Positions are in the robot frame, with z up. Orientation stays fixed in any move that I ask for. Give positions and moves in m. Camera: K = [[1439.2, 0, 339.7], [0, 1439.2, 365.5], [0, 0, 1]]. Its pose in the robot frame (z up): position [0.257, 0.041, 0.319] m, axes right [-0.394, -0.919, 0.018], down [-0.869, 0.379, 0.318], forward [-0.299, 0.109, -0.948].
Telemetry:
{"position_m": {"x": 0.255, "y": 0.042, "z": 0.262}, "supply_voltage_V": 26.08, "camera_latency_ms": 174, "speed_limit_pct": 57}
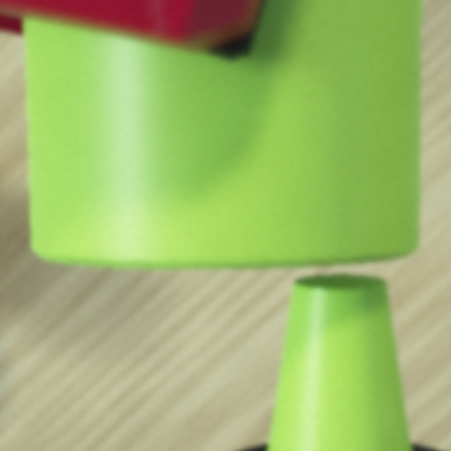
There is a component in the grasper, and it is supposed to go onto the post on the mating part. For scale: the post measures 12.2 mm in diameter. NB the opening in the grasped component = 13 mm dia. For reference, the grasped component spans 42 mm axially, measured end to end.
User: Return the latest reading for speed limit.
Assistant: 57%
